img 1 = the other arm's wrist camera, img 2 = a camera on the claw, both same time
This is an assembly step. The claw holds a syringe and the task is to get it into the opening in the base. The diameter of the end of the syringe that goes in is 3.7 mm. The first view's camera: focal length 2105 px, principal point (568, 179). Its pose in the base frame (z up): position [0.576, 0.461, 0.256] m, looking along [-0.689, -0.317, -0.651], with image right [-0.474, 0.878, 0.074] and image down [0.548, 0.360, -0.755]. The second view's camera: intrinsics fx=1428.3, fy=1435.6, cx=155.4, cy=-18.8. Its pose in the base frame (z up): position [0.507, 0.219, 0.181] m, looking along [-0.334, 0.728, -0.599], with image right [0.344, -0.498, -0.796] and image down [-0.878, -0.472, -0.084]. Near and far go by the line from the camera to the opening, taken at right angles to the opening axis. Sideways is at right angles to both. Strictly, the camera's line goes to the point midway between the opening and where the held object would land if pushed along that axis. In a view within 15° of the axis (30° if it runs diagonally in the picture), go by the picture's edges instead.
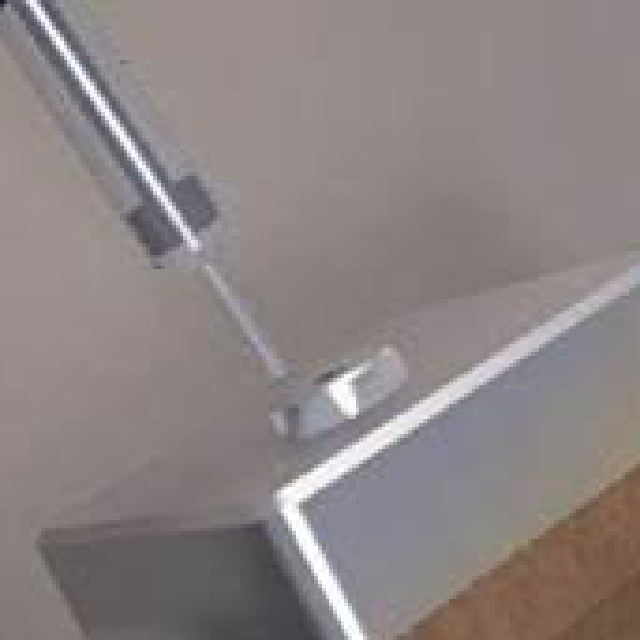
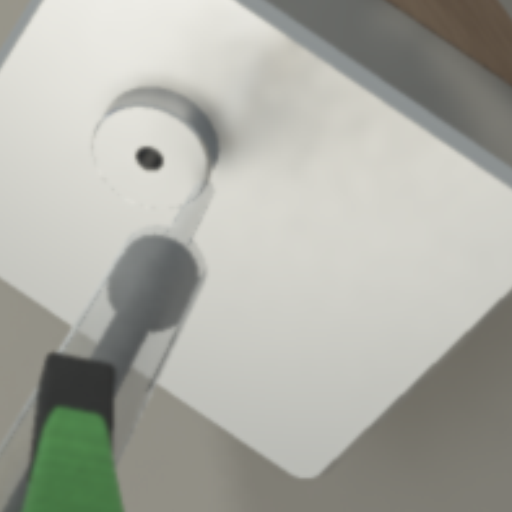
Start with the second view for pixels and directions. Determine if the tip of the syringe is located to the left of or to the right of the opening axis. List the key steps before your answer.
Tip at (204, 189), opening at (149, 158)
Gap along the axis ≈ 1.3 mm
Pushed straight in, it lands at (207, 184)
Its miss has a component of 62.8 px to the right
Scale that way ≈ 7.05 px/mm
Offset = 62.8 / 7.05 = 8.9 mm
=> Right
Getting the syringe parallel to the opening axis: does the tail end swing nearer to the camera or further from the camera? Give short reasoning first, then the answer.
Tip at (204, 189)
30 mm back along its center line: (145, 297)
If it were straight, that would be at (139, 327)
The difference has a component of 27.2 px nearer to the camera
At about 6.02 px/mm, that's 27.2 / 6.02 = 4.5 mm
Its tail end leans asin(4.5 / 30) = 9° that way, so its tip points further from the camera
=> Further
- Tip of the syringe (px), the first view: (283, 380)
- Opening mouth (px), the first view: (329, 375)
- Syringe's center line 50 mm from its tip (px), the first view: (70, 61)
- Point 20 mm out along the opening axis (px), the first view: (258, 237)
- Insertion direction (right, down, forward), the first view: [0.44, 0.89, 0.10]
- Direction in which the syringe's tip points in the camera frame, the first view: [0.51, 0.83, 0.23]
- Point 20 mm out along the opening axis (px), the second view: (103, 243)
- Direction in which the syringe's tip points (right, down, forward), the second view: [0.27, -0.31, 0.91]
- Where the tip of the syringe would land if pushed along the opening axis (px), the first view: (288, 389)
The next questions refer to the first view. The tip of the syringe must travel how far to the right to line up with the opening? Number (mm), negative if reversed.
5.6
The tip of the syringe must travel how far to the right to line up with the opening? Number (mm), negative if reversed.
5.6
